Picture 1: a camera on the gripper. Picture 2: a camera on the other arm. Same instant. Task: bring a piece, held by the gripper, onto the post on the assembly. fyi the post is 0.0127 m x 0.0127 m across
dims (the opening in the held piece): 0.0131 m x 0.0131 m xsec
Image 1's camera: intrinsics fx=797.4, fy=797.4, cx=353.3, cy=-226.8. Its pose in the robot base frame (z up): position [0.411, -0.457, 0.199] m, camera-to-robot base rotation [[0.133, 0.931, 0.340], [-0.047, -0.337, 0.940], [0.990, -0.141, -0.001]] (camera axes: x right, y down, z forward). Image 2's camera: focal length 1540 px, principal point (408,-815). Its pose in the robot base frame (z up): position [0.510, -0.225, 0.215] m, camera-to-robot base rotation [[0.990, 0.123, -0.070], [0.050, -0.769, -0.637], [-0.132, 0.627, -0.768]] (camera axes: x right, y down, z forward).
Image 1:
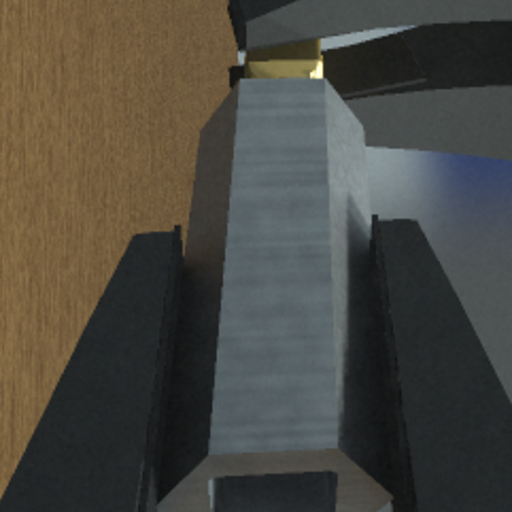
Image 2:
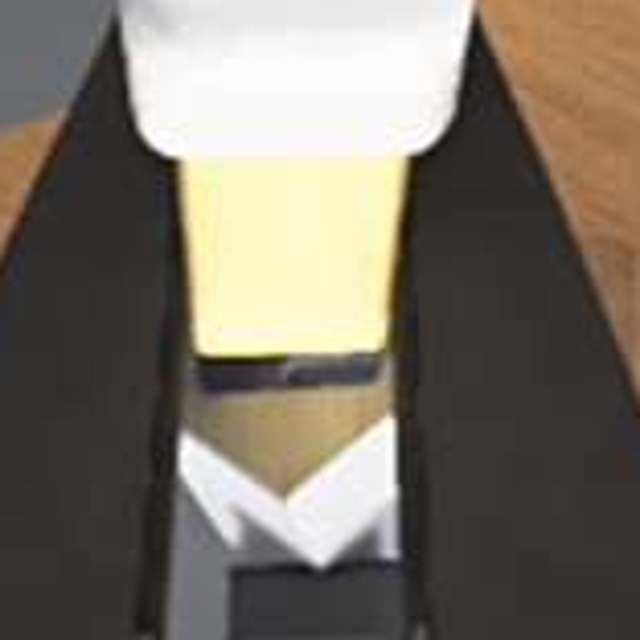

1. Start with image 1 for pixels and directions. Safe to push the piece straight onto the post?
Not yet. Swing the piece's tail end 8 degrees toward the viewer, pivoting on its leading end. Then guide it straight on.
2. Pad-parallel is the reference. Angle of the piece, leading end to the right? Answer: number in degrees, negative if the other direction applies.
1
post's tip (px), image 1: (282,100)
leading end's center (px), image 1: (282,127)
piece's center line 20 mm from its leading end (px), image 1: (279,253)
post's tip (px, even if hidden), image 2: (292,250)
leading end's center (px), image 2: (291,279)
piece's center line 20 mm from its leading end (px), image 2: (322,361)
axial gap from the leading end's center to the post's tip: 6 mm
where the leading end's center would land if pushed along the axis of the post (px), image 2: (291,250)
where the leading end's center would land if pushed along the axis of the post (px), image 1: (282,100)
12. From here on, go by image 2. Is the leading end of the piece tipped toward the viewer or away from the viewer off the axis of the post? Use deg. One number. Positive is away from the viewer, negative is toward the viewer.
-1
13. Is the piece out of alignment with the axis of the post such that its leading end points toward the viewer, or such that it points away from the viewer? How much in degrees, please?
1 degree toward
